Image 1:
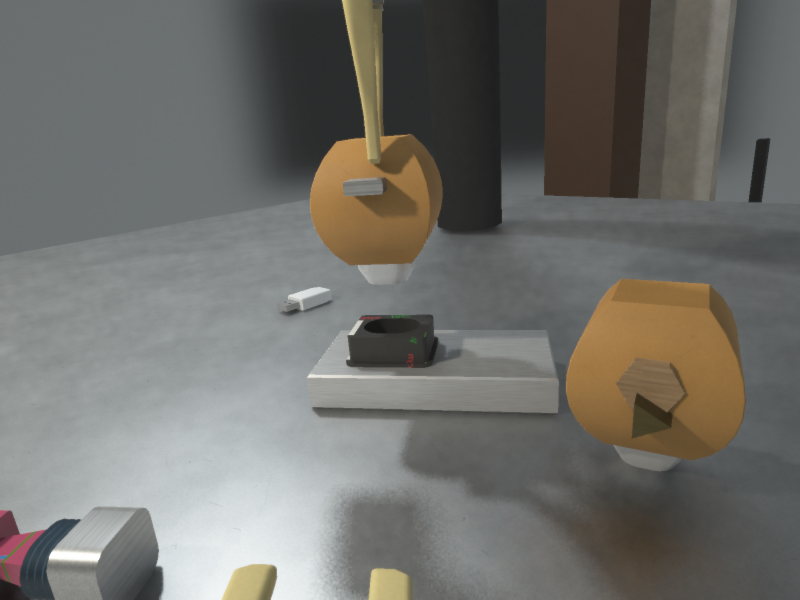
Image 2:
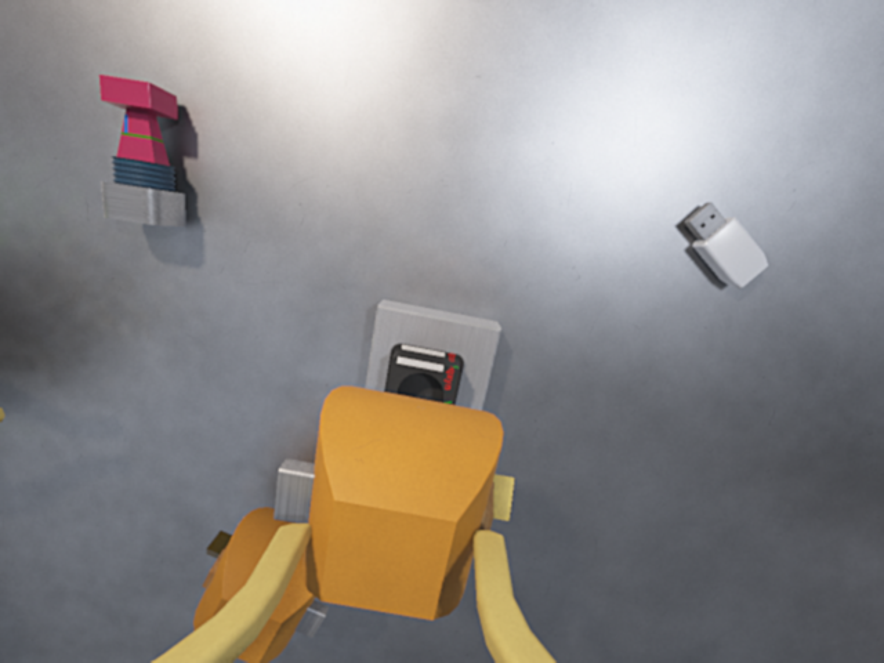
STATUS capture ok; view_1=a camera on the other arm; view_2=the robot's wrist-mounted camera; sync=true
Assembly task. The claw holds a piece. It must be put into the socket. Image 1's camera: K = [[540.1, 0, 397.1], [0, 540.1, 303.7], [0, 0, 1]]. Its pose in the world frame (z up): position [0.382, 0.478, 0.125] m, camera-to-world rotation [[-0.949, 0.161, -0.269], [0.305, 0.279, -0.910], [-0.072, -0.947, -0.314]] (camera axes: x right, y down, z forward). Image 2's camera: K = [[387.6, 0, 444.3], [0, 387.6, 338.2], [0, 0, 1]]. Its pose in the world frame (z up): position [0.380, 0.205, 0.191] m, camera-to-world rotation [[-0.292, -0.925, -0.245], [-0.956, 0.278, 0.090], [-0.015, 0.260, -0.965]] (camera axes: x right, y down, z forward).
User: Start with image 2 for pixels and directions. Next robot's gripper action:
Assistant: It's lined up and straight, so guide it straight in.

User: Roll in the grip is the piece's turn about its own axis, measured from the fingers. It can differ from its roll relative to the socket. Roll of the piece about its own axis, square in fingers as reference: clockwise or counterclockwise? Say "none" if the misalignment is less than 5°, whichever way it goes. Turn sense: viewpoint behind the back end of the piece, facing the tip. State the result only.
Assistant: Clockwise
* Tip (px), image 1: [388, 280]
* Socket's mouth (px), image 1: [391, 325]
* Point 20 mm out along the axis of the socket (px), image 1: [388, 286]
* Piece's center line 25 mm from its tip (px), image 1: [383, 228]
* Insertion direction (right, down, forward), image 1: [0.07, 0.95, 0.31]
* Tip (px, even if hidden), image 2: [413, 426]
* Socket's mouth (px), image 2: [419, 401]
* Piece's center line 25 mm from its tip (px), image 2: [406, 462]
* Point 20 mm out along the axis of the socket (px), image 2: [415, 422]
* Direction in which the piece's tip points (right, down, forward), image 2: [0.02, -0.26, 0.97]
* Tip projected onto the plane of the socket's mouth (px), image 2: [418, 401]
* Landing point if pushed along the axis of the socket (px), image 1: [391, 325]

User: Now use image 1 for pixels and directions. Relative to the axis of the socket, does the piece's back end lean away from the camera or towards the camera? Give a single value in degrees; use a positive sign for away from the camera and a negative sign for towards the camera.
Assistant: 0
